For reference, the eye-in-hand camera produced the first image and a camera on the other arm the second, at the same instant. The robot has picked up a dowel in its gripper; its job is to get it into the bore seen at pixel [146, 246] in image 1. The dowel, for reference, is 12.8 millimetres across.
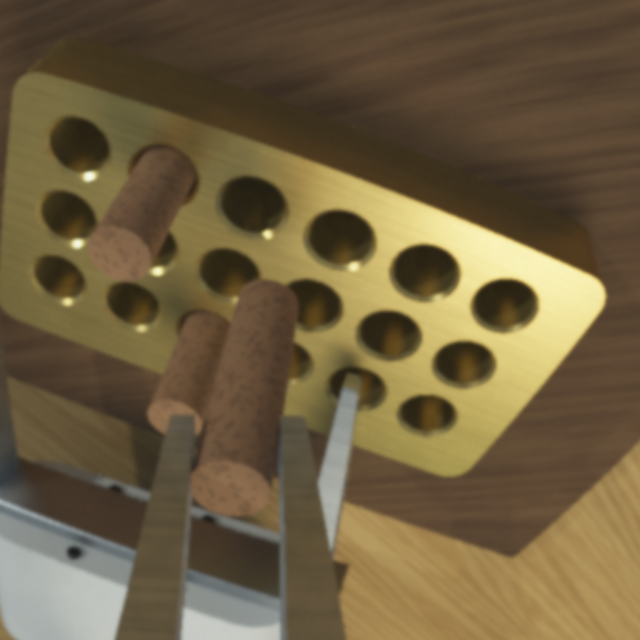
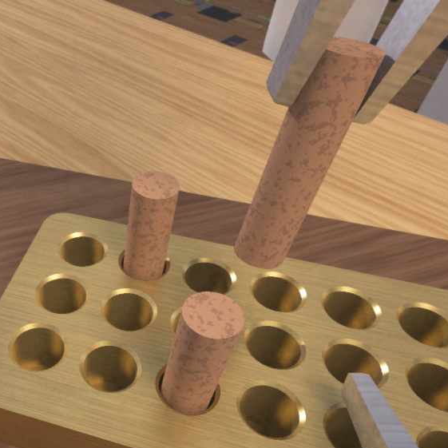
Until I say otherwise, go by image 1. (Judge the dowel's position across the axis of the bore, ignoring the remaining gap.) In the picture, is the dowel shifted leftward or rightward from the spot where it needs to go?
It's shifted rightward.
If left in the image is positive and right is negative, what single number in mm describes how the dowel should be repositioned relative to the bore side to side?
+29 mm
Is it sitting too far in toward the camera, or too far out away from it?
Too far in toward the camera
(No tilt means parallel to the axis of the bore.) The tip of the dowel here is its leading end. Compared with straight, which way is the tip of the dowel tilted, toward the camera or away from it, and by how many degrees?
Away from the camera, 6°
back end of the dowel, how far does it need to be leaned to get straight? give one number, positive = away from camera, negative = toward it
+6°
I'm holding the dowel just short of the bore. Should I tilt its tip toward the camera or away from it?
Toward the camera.
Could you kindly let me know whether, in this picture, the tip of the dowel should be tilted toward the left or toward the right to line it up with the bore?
The tip should be tilted toward the right.
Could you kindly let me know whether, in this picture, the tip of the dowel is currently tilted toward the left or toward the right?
The tip is tilted toward the left.
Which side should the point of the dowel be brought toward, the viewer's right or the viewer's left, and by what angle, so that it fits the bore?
The viewer's right, 2°
